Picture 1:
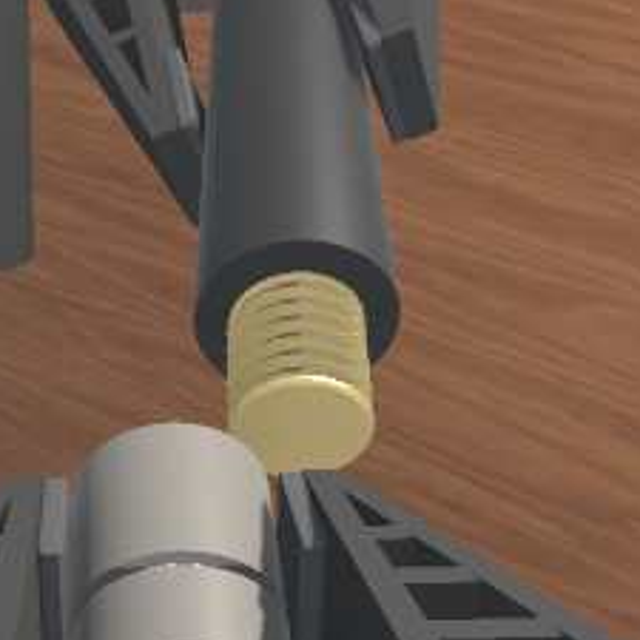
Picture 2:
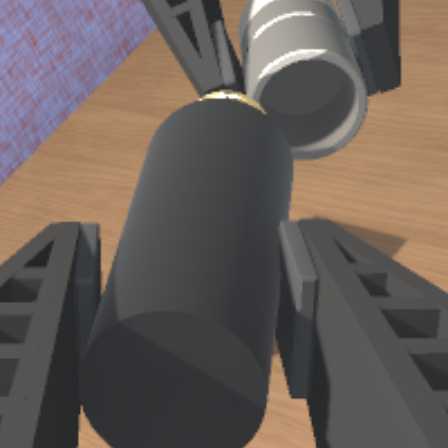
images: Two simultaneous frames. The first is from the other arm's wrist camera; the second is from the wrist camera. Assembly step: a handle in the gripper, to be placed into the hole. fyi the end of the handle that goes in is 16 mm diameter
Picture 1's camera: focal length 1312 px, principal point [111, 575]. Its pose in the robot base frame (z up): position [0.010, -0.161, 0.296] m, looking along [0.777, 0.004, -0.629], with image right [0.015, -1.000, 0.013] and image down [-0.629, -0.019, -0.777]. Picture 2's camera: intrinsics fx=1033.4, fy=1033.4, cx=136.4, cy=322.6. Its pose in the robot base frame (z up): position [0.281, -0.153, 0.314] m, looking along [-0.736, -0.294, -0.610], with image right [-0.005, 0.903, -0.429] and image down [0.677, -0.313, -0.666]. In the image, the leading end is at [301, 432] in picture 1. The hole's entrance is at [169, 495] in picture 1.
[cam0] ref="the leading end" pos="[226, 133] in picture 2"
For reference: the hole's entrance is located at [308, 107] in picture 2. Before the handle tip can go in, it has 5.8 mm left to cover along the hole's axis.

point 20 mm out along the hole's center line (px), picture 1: [162, 376]
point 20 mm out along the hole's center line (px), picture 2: [320, 157]
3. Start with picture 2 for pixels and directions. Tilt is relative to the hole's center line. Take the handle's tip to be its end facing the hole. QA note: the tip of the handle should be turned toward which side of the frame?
Left
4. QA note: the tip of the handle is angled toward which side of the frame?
Right
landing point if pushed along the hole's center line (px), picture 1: [307, 469]
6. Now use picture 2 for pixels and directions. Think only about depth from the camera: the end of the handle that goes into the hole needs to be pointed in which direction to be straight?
Toward the camera
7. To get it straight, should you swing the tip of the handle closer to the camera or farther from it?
closer
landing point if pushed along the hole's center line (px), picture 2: [225, 120]
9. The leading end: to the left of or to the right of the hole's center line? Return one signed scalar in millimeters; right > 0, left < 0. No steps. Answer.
-14.5
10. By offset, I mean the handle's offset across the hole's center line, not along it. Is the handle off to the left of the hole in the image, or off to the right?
It's off to the left.
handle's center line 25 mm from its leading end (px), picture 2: [214, 189]
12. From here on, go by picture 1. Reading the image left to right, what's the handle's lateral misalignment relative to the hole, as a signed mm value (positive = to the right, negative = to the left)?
+14.5 mm
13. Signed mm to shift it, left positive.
14.5 mm
